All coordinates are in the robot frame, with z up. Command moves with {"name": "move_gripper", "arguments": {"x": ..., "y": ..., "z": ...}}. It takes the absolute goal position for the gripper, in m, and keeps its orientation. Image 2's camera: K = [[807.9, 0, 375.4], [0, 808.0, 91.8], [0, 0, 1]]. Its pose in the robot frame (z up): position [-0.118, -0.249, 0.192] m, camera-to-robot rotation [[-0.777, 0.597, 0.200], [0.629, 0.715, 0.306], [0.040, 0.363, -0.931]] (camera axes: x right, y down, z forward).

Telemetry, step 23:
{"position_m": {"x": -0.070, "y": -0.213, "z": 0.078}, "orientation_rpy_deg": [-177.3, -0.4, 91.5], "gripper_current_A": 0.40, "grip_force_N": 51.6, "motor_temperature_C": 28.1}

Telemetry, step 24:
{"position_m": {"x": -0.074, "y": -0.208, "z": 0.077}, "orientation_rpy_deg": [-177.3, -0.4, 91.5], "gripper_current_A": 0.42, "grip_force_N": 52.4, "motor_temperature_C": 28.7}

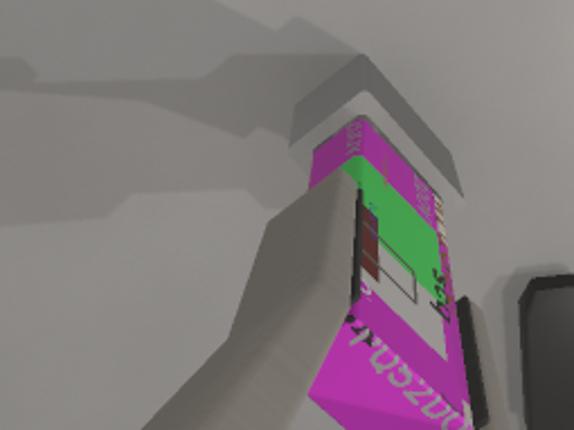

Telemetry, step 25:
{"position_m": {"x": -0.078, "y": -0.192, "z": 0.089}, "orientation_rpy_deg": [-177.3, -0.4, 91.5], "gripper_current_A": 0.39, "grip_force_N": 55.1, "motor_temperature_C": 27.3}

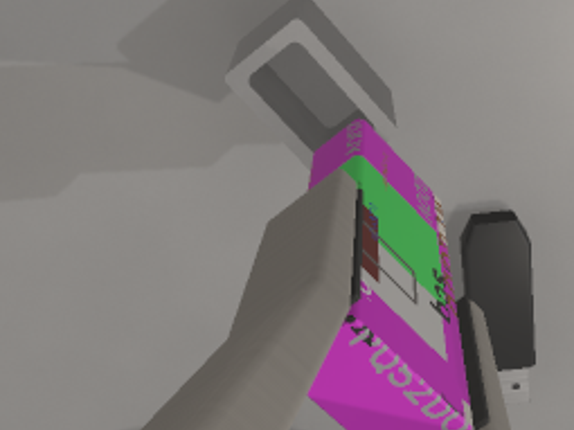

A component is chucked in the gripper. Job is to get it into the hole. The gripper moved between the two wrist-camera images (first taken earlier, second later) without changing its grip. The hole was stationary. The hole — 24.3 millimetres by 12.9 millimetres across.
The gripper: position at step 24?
{"x": -0.074, "y": -0.208, "z": 0.077}

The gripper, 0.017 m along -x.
{"name": "move_gripper", "arguments": {"x": -0.095, "y": -0.192, "z": 0.089}}
